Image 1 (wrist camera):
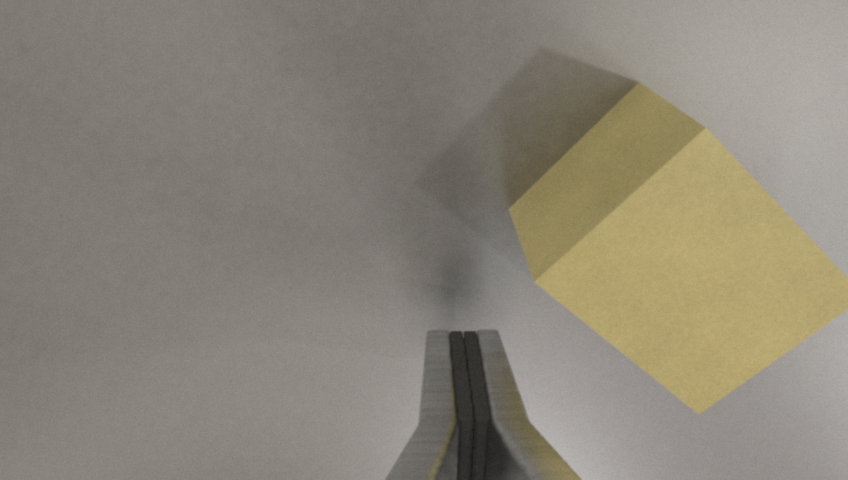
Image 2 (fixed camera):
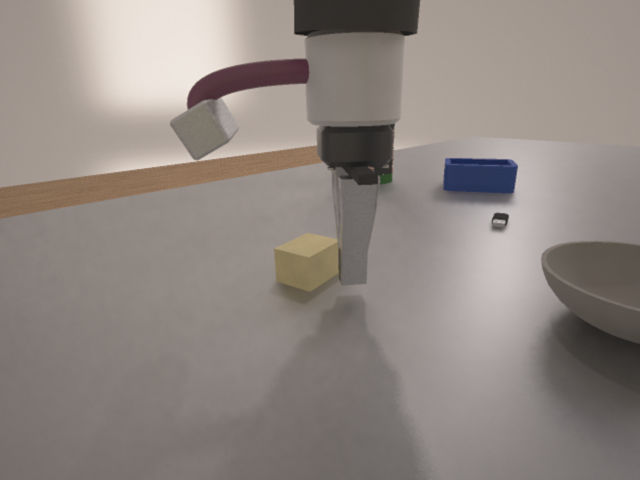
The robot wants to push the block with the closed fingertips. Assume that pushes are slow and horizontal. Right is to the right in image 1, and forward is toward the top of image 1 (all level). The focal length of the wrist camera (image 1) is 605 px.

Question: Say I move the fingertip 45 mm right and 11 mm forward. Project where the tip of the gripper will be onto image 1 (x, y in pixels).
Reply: (687, 319)

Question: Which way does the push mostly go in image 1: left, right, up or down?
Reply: right

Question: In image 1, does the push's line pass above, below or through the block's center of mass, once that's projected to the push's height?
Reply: Below it

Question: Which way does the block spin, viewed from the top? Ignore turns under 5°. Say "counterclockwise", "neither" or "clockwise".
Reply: counterclockwise

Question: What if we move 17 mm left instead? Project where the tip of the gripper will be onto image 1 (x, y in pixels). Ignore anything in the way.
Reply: (380, 367)
